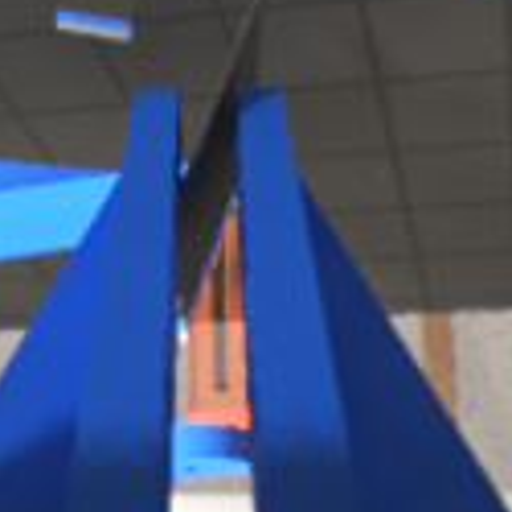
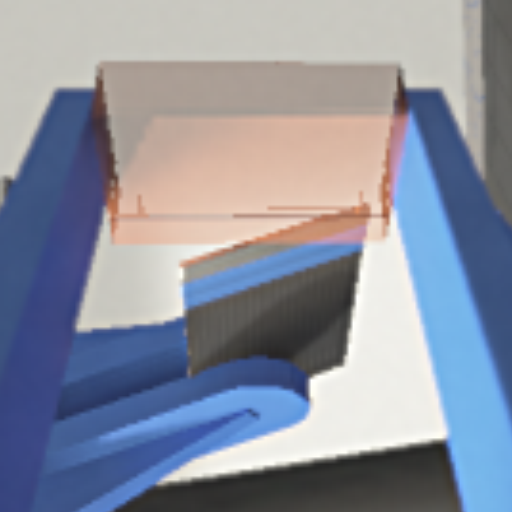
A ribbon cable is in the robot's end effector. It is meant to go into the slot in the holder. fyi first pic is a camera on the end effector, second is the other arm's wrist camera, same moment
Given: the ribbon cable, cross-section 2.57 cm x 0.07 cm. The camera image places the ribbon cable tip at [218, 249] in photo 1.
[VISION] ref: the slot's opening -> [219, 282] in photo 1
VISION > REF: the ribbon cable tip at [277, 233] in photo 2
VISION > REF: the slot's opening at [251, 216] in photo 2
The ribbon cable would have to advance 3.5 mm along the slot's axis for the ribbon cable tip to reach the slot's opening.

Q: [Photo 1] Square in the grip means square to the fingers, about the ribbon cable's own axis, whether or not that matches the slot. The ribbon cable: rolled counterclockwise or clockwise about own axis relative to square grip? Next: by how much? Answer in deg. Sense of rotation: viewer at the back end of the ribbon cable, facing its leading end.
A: clockwise, 20°
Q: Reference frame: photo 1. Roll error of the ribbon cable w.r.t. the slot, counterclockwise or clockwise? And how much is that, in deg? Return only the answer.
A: clockwise, 20°
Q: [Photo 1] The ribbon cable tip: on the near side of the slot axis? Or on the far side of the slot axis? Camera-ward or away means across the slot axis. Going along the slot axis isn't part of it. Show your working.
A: Photo 1: leading end at [218, 249], slot at [219, 282]
Photo 2: leading end at [277, 233], slot at [251, 216]
Let g be the gap along the axis, d the offset away from photo 1's camera, and s the offset to the right in photo 1
s ≈ -0.3 mm
In photo 1 it looks 4.3 mm out along the axis: 0.3 g + 0.96 d = 4.3
In photo 2 it looks 2.1 mm out along the axis: 0.57 g - 0.02 d - 0.82 s = 2.1
Solving: g = 3.4 mm, d = 3.4 mm
Answer: far side
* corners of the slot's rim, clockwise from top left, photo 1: [212, 188], [224, 188], [227, 385], [214, 386]
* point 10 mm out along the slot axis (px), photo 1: [220, 257]
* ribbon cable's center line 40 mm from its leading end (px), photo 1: [219, 111]
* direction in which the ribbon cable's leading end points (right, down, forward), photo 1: [-0.03, 0.48, 0.87]
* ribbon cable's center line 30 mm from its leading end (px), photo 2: [273, 347]
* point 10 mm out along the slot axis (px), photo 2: [250, 260]
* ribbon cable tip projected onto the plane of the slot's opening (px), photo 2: [278, 217]
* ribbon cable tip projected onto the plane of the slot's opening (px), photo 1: [218, 257]
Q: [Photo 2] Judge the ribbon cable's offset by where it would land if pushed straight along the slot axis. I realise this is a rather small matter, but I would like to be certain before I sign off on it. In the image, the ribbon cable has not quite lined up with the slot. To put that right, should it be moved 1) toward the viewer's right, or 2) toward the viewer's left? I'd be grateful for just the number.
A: 2
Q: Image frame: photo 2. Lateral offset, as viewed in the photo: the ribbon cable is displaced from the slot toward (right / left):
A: Right
